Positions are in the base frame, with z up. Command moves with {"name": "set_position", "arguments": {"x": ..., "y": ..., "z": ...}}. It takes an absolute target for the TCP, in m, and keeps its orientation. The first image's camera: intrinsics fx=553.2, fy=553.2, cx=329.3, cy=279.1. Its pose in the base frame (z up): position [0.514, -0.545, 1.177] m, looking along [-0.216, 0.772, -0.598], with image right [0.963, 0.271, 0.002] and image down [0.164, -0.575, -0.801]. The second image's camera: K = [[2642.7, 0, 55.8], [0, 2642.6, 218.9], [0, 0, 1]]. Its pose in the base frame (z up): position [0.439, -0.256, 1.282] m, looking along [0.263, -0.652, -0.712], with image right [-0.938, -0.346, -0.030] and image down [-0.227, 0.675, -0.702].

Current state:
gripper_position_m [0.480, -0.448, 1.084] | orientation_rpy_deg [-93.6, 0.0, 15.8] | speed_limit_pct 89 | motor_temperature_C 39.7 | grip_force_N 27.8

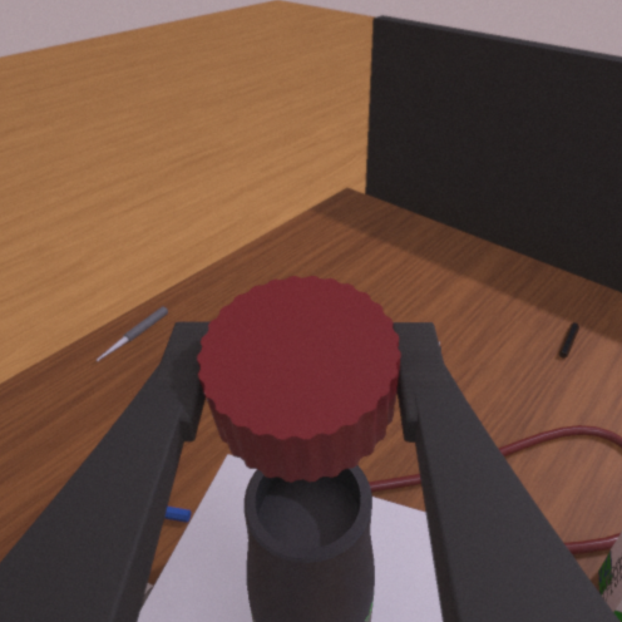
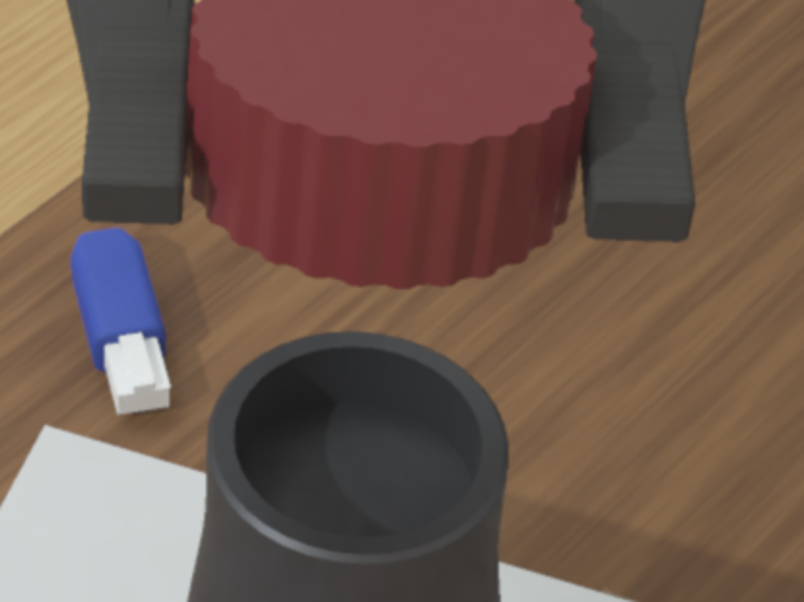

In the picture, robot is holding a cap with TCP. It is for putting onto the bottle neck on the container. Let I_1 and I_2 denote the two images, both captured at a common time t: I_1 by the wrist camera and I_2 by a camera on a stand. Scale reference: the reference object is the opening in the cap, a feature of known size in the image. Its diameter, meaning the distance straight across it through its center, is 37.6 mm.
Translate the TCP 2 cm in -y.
{"name": "set_position", "arguments": {"x": 0.480, "y": -0.468, "z": 1.084}}
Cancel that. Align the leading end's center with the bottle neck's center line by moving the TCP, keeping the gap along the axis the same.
{"name": "set_position", "arguments": {"x": 0.480, "y": -0.447, "z": 1.084}}
